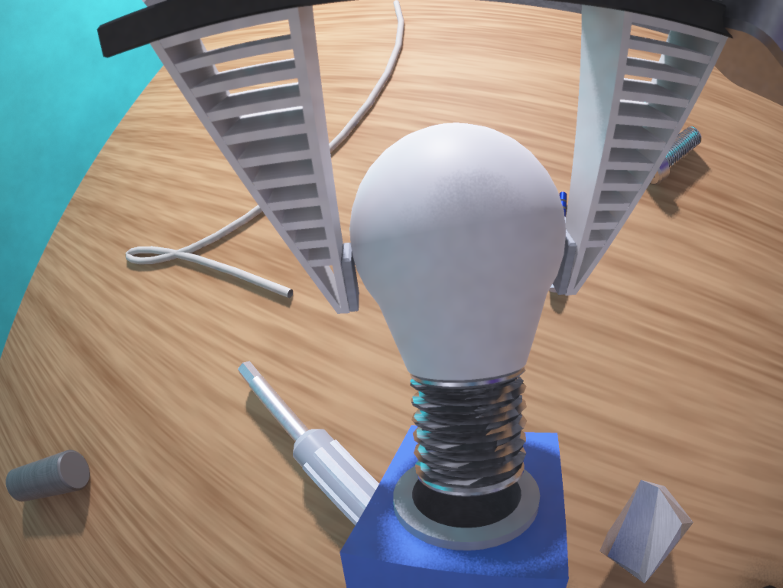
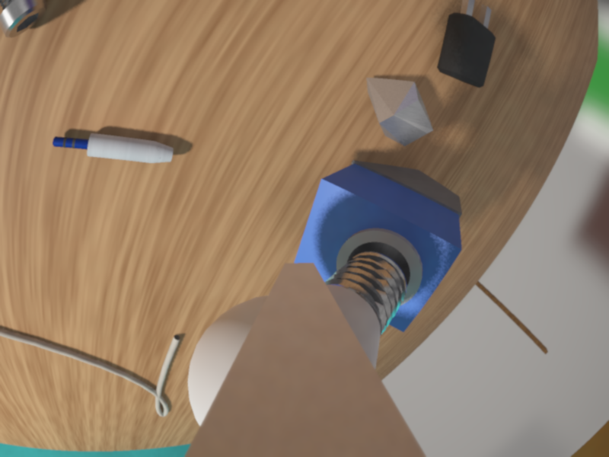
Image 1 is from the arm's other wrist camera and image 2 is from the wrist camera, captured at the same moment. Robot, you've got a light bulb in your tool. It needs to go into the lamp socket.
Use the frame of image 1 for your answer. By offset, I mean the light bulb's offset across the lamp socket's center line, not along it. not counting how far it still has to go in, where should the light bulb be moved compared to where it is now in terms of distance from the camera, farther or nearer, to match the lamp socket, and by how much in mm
farther, 1.1 mm
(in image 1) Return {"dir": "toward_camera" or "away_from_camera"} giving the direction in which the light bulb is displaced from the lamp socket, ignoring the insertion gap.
{"dir": "toward_camera"}
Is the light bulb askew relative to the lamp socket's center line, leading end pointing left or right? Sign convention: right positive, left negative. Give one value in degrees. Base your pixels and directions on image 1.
3
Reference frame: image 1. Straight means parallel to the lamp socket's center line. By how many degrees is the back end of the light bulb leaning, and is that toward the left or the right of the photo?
3°, toward the left.
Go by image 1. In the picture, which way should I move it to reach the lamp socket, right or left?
left
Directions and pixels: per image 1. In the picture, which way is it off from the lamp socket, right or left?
right
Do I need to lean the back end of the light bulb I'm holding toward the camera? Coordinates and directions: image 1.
Yes.
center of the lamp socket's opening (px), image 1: (466, 491)
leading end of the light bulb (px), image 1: (470, 471)
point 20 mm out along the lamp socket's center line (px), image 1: (468, 421)
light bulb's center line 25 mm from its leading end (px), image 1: (467, 369)
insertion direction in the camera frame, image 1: [0.05, 0.98, 0.19]
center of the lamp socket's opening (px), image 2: (377, 272)
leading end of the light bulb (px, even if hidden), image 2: (376, 280)
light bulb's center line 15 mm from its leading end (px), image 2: (358, 302)
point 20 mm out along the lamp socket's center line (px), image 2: (362, 300)
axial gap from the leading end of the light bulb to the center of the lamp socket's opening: 7.0 mm
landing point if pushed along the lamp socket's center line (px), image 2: (380, 272)
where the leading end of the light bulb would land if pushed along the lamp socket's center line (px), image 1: (469, 494)
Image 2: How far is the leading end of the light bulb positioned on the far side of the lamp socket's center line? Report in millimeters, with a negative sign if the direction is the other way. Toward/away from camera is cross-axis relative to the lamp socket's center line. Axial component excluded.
-0.8
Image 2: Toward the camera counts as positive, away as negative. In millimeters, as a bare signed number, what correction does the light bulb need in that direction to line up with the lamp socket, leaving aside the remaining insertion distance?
-0.8
